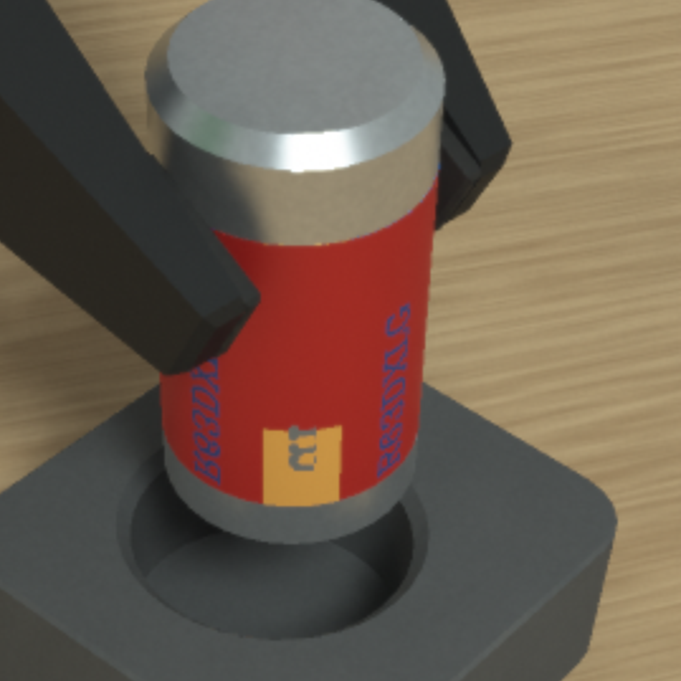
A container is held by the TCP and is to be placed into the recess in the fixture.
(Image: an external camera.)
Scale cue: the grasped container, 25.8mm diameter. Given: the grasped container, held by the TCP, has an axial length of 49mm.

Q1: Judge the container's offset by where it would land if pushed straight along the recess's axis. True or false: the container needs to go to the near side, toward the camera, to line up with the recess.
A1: True

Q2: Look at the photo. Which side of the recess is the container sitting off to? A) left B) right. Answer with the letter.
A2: B

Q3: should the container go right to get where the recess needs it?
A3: no

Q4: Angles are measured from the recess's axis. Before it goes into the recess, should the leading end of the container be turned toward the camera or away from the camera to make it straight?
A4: toward

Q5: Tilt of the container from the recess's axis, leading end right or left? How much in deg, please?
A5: Right, 2°

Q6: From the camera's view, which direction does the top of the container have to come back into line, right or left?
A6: Right

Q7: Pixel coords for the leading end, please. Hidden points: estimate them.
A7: (290, 465)

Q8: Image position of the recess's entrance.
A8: (273, 524)

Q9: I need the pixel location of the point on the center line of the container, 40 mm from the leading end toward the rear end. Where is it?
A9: (294, 143)

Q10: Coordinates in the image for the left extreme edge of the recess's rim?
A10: (130, 514)

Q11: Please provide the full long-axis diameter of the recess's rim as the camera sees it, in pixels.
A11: 285 px

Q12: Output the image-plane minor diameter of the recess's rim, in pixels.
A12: 199 px

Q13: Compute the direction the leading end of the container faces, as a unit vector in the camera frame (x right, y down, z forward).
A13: [-0.04, 0.61, 0.79]

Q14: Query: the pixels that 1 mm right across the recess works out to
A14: 9.5

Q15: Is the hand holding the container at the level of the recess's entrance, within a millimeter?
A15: No

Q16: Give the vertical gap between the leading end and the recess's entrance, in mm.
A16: 7.4 mm

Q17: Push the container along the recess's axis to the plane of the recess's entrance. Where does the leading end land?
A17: (286, 517)

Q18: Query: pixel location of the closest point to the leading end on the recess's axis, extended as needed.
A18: (276, 473)

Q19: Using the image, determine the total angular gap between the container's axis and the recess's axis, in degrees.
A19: 3°
